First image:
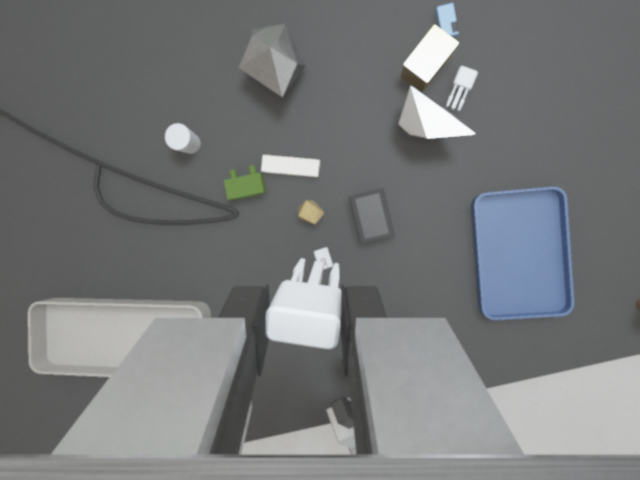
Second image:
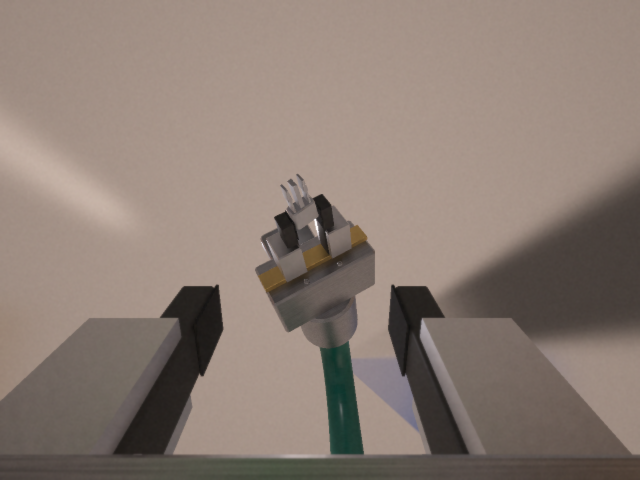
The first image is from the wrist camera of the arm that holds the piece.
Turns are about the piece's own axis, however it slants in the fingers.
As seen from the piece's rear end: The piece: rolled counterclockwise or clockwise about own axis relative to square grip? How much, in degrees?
Clockwise, 6°

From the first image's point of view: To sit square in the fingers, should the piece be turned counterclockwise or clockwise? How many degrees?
Counterclockwise, 6°

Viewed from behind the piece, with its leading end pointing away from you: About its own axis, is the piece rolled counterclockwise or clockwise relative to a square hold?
Clockwise

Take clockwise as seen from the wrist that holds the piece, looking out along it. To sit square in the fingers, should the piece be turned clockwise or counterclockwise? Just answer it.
Counterclockwise
